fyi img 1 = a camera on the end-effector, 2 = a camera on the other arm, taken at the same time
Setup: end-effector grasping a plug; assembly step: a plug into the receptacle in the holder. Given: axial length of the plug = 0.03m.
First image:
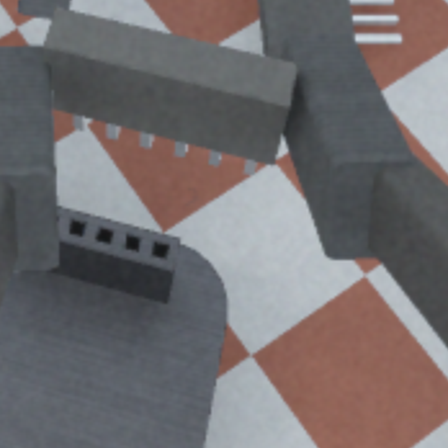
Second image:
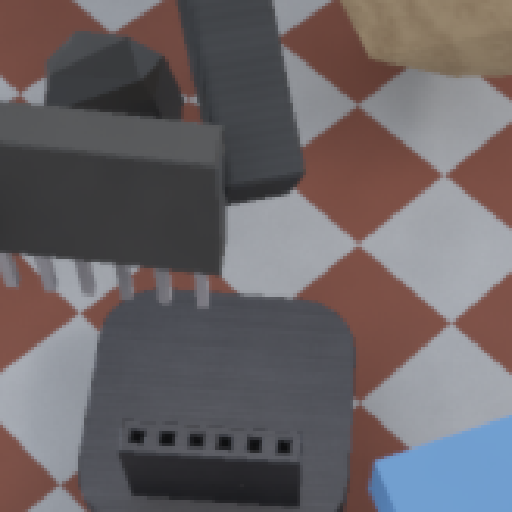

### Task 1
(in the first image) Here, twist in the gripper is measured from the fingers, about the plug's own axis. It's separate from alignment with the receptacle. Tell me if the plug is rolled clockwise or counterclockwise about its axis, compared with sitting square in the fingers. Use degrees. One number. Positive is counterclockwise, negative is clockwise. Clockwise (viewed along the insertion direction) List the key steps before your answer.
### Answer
Across its lower end, its midline runs from [75, 124] to [255, 171]
Square in the fingers, that would run from [72, 152] to [255, 142]
So it's rolled about 19° clockwise
So: -19
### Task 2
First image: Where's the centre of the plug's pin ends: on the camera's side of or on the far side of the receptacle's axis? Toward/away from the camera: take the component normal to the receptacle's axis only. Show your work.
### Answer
The first image: lower end at [163, 147], receptacle at [91, 231]
The second image: lower end at [108, 293], receptacle at [210, 441]
Let g be the gap along the axis, d the offset away from the first image's camera, and s the offset to the right in the first image
s ≈ 10.7 mm
In the first image it looks 12.2 mm out along the axis: 0.33 g + 0.94 d - 0.07 s = 12.2
In the second image it looks 21.5 mm out along the axis: 0.44 g - 0.9 d + 0.06 s = 21.5
Solving: g = 44.0 mm, d = -1.7 mm
So: Camera's side
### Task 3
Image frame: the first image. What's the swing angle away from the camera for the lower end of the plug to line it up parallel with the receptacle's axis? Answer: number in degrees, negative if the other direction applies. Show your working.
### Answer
If it were straight, the plug would be seen about 23° from end-on
It's seen about 22° from end-on
Its tail end leans 23 - 22 = 1° towards the camera, so its lower end points away from the camera
So: -1
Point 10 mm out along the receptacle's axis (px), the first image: [91, 211]
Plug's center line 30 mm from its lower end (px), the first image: [168, 55]
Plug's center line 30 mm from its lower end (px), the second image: [74, 131]
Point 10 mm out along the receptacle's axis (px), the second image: [206, 415]
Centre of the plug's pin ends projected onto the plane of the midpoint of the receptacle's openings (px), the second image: [148, 437]
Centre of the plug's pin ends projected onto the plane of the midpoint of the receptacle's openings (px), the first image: [150, 246]
